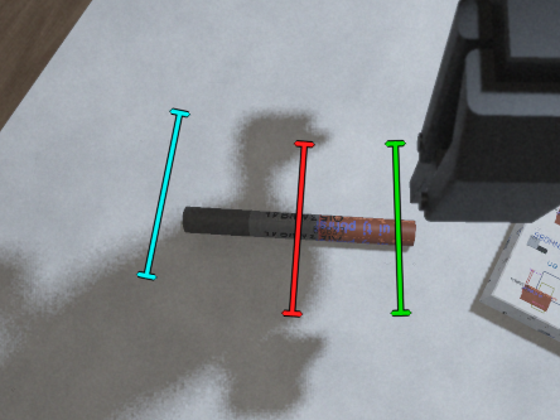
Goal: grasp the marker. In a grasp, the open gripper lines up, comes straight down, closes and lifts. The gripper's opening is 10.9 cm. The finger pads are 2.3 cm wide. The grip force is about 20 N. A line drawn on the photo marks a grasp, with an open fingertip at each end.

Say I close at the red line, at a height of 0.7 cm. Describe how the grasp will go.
It's held firmly, and lifts cleanly.
